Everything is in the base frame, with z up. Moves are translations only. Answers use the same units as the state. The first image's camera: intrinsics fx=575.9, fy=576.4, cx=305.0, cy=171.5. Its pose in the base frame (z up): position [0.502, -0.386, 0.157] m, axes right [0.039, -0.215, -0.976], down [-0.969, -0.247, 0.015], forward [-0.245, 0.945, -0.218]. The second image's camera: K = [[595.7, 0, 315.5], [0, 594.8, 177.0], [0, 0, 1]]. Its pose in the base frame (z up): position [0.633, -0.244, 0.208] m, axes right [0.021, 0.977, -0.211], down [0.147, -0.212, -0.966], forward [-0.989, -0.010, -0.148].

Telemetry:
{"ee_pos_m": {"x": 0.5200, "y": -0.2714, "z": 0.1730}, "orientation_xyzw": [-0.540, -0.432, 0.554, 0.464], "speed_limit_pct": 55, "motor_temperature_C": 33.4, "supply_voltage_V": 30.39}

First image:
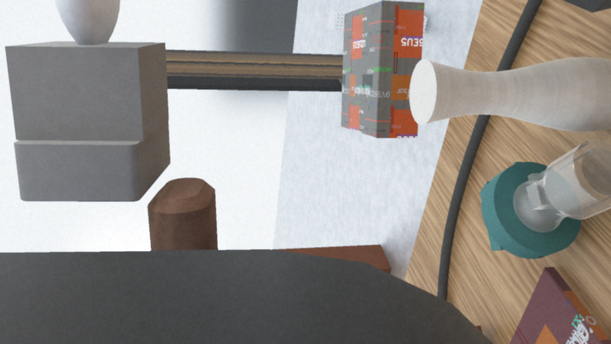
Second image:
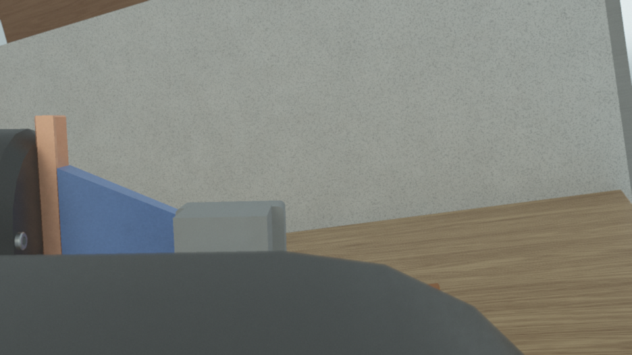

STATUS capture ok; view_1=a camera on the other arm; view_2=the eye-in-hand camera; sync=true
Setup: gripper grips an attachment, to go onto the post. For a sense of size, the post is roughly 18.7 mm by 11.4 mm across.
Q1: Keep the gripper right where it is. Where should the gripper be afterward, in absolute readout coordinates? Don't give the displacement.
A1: {"x": 0.5200, "y": -0.2714, "z": 0.1730}

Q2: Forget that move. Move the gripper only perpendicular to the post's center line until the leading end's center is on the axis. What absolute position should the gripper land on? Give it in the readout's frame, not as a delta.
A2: {"x": 0.5207, "y": -0.2790, "z": 0.1581}
